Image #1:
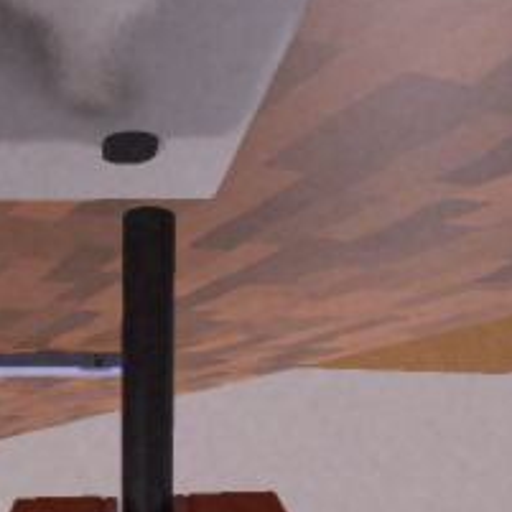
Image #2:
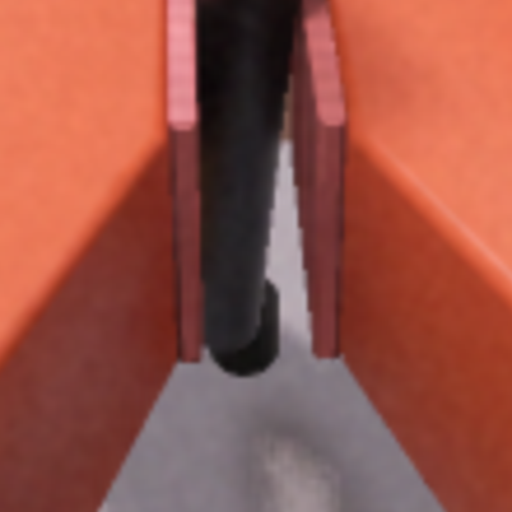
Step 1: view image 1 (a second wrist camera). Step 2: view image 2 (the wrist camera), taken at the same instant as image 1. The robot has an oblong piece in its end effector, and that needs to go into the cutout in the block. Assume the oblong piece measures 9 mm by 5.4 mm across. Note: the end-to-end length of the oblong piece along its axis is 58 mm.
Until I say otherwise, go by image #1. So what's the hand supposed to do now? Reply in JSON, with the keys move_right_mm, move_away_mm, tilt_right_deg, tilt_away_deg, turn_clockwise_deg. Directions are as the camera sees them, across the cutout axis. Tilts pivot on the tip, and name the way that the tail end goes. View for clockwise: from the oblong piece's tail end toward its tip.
{"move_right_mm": -1.8, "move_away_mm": 1.2, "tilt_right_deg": 1, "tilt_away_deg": 0, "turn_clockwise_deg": 3}
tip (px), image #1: (148, 218)
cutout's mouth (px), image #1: (129, 148)
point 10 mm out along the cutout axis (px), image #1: (131, 247)
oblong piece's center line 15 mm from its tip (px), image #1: (147, 366)
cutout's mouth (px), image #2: (243, 322)
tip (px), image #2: (223, 298)
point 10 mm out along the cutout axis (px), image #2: (246, 269)
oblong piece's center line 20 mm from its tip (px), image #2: (232, 173)
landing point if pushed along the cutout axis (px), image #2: (223, 336)
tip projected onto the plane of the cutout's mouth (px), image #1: (146, 143)
